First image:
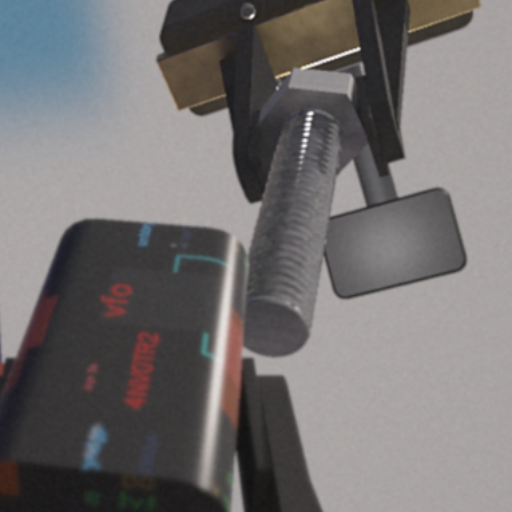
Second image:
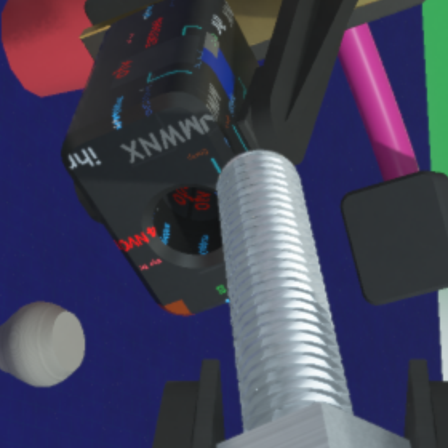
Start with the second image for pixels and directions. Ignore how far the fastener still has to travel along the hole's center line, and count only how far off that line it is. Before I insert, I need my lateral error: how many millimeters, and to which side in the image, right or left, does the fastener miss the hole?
12 mm, right

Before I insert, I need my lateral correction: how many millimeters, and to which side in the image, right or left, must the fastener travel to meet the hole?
12 mm, left

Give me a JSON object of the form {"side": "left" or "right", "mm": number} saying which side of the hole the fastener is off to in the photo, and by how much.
{"side": "right", "mm": 12}

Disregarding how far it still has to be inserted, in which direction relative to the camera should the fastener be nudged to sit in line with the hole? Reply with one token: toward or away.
away

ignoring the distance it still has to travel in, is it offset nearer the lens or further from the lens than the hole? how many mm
nearer the lens, 19 mm

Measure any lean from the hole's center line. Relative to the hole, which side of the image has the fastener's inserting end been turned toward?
Left
